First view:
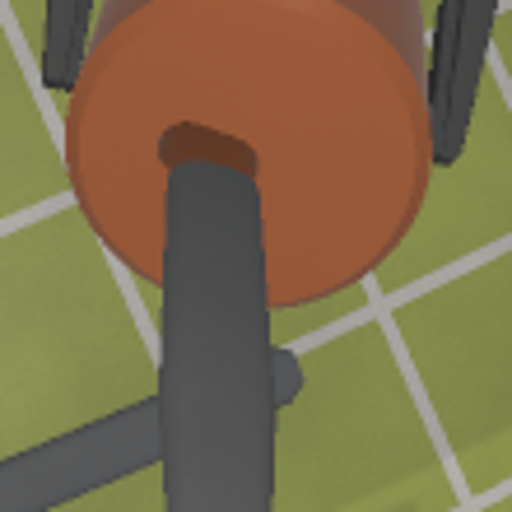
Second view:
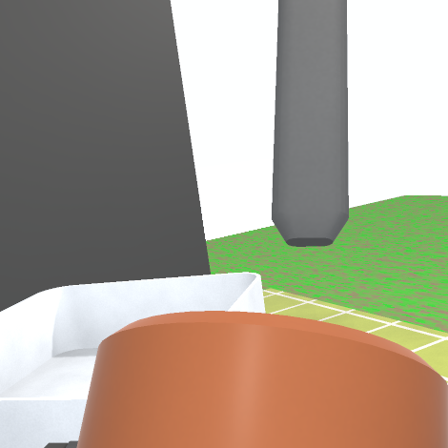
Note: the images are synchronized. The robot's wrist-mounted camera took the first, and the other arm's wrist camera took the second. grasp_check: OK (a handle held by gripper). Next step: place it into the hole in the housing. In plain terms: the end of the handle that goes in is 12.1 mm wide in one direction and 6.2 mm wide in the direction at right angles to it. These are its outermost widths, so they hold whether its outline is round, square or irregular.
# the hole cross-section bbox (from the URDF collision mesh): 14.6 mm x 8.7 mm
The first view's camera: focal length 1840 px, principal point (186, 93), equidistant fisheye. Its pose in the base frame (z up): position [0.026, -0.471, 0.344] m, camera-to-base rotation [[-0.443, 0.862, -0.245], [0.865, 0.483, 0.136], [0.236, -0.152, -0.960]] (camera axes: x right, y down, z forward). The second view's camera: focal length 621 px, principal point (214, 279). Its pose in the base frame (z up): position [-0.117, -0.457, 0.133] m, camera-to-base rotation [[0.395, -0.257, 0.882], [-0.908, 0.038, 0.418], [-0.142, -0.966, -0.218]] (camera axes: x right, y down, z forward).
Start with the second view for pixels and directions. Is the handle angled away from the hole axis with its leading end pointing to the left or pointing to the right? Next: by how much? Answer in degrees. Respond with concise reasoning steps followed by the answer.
Leading end at (309, 242)
30 mm back along its center line: (311, 78)
If it were straight, that would be at (322, 88)
The difference has a component of 11.9 px to the left
At about 5.87 px/mm, that's 11.9 / 5.87 = 2.0 mm
Its back end leans asin(2.0 / 30) = 4° that way, so its leading end points to the right
Answer: 4° right
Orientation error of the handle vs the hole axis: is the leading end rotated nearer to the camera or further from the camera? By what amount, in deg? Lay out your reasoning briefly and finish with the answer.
Leading end at (309, 242)
30 mm back along its center line: (311, 78)
If it were straight, that would be at (322, 88)
The difference has a component of 10.1 px nearer to the camera
At about 3.96 px/mm, that's 10.1 / 3.96 = 2.6 mm
Its back end leans asin(2.6 / 30) = 5° that way, so its leading end points further from the camera
Answer: 5° further
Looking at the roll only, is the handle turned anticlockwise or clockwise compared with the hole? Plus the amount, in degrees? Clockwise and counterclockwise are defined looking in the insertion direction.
4° anticlockwise
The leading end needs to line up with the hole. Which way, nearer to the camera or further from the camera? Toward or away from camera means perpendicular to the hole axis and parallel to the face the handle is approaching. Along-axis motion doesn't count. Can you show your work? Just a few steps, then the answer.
The second view: leading end at (309, 242), hole at (302, 370)
The first view: leading end at (213, 176), hole at (208, 157)
Let g be the gap along the axis, d the offset away from the second view's camera, and s the offset to the right in the second view
s ≈ -0.6 mm
In the second view it looks 19.8 mm out along the axis: 0.97 g - 0.26 d = 19.8
In the first view it looks 2.4 mm out along the axis: 0.45 g + 0.89 d - 0.05 s = 2.4
Solving: g = 18.6 mm, d = -6.7 mm
Answer: further
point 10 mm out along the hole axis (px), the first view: (202, 190)
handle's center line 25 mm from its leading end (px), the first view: (214, 262)
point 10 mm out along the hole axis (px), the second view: (307, 309)
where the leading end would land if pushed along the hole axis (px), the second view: (299, 357)
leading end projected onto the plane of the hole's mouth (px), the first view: (223, 115)
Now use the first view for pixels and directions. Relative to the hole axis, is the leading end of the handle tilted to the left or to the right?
left
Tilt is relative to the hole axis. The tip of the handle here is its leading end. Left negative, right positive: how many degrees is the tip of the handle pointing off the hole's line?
-4°
